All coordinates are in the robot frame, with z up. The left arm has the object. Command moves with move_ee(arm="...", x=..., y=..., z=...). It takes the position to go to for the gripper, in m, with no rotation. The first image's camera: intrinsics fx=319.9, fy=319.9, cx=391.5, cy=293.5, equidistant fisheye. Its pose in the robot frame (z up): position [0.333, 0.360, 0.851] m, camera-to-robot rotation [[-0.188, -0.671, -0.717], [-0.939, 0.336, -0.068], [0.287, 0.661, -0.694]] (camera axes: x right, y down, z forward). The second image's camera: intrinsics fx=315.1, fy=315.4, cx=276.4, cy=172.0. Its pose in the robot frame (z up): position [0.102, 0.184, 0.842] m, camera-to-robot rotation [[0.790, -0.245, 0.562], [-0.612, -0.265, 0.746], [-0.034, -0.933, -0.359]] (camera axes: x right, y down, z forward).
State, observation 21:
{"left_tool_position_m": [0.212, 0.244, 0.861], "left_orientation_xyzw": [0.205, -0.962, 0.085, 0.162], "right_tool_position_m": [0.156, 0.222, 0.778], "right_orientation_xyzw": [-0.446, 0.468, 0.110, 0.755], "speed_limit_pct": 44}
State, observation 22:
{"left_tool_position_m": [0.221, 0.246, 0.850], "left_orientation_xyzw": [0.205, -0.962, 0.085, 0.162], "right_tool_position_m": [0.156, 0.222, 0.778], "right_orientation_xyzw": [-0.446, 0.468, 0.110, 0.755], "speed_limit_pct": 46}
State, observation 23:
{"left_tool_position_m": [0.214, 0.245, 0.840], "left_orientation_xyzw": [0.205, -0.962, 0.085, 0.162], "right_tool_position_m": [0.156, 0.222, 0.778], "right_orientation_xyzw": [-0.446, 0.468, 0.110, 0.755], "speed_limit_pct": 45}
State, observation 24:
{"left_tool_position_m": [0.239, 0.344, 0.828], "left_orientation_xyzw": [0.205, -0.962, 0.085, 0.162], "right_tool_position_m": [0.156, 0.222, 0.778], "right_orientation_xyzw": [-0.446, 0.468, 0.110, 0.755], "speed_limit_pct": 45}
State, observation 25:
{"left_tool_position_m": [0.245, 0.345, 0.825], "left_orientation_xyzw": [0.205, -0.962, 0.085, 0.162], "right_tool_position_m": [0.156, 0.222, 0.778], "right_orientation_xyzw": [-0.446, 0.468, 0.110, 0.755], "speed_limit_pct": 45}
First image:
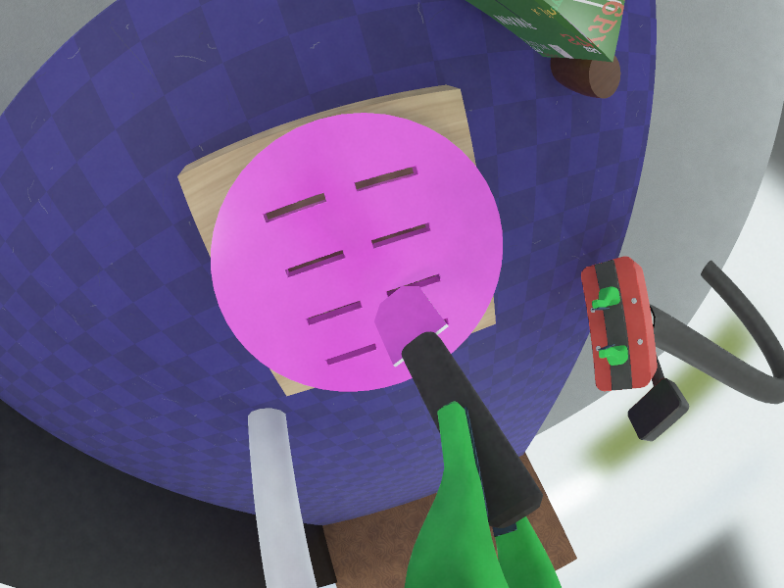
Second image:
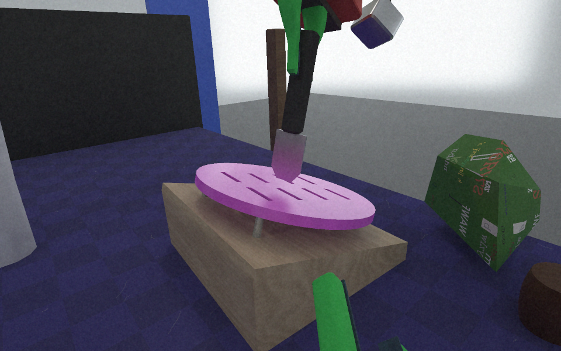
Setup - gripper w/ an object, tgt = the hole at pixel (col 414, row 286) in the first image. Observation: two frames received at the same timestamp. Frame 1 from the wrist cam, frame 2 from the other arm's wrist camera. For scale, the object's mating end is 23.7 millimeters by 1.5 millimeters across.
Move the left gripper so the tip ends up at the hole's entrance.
move_ee(arm="left", x=0.240, y=0.333, z=0.820)
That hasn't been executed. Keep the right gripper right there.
move_ee(arm="right", x=0.156, y=0.222, z=0.778)
